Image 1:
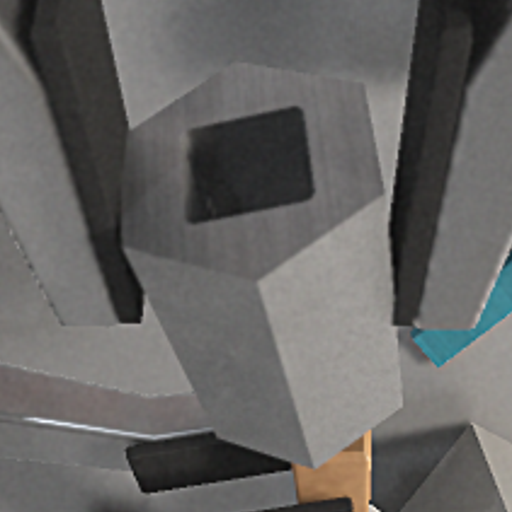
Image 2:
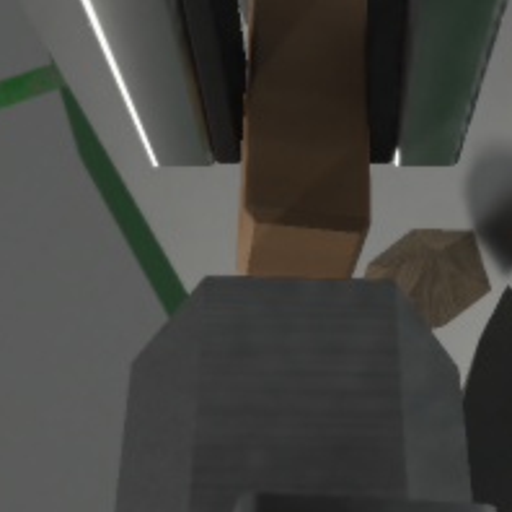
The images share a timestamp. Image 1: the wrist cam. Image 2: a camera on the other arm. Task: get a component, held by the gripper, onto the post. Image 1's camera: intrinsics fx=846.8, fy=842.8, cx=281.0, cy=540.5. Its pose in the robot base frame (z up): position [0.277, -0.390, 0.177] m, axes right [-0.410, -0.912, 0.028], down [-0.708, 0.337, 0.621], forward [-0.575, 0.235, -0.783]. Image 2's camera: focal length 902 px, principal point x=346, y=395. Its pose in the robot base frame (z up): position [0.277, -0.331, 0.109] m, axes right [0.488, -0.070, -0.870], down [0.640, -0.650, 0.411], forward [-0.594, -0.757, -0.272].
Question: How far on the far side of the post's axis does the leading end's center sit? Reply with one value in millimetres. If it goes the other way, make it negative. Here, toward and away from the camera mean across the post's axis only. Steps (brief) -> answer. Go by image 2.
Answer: Image 2: leading end at x=297, y=361, post at x=300, y=257
Image 1: leading end at x=303, y=378, post at x=330, y=423
Let g be the gap along the axis, d the offset away from image 2's camera, and s the offset to the right in image 2
s ≈ -0.1 mm
In image 2 it looks 7.2 mm out along the axis: 0.84 g + 0.55 d = 7.2
In image 1 it looks -2.6 mm across the axis (right is positive): 1.0 d - 0.09 s = -2.6
Solving: g = 10.3 mm, d = -2.6 mm
=> -2.6
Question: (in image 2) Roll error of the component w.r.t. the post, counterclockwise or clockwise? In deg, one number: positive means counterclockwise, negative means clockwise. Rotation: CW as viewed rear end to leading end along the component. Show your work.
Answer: Across its leading end, its midline runs from x=142, y=359 to x=448, y=364
Matched to the post, that would run from x=141, y=349 to x=444, y=373
So it's rolled about 7° counterclockwise
=> +7
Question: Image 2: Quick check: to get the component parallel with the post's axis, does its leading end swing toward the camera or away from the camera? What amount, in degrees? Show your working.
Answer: Leading end at x=297, y=361
10 mm back along its center line: x=296, y=494
If it were straight, that would be at x=294, y=499
The difference has a component of 4.7 px toward the camera
At about 4.9 px/mm, that's 4.7 / 4.9 = 1.0 mm
Its rear end leans asin(1.0 / 10) = 6° that way, so its leading end points away from the camera
=> 6 degrees toward
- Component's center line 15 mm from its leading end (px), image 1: x=279, y=288
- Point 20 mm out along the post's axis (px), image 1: x=325, y=318
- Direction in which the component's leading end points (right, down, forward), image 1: [0.17, 0.38, 0.91]
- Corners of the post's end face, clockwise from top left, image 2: x=253, y=221, x=361, y=232, x=342, y=288, x=244, y=279
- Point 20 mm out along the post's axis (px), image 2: x=296, y=506
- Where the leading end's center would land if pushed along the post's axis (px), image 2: x=299, y=237
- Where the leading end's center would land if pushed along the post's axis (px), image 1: x=308, y=427
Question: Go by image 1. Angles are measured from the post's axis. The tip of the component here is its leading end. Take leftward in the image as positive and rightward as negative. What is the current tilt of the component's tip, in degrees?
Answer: -6°
